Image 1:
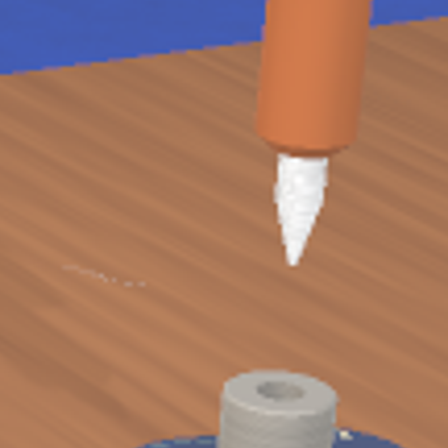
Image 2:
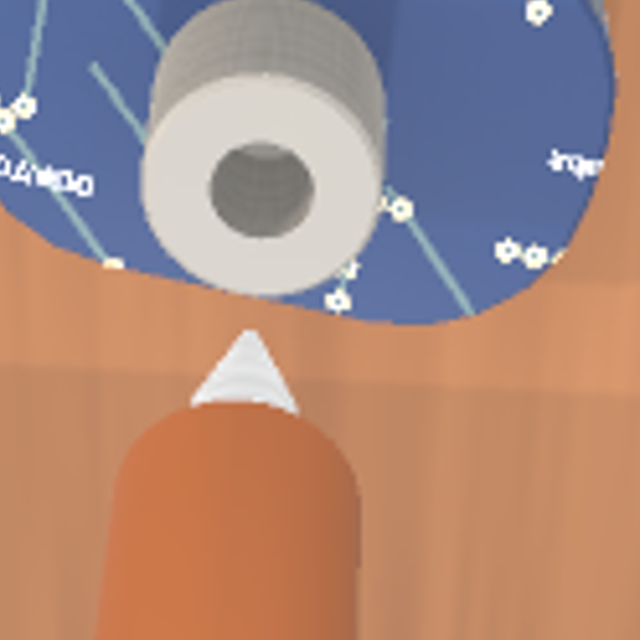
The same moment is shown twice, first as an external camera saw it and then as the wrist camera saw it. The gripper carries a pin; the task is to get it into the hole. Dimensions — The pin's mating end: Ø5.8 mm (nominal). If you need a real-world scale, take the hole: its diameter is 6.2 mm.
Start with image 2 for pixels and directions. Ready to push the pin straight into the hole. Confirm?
Yes. It's lined up and straight, so push it straight in.
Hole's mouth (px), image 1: [280, 391]
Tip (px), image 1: [292, 264]
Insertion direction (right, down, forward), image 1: [-0.02, 0.92, 0.40]
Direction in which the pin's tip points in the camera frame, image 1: [-0.02, 0.91, 0.40]
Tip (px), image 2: [250, 336]
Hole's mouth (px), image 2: [261, 191]
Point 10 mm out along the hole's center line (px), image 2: [255, 273]
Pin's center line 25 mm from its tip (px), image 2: [230, 596]
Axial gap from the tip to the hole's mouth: 17.1 mm
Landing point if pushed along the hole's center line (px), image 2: [261, 190]
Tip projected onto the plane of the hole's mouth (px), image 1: [280, 391]
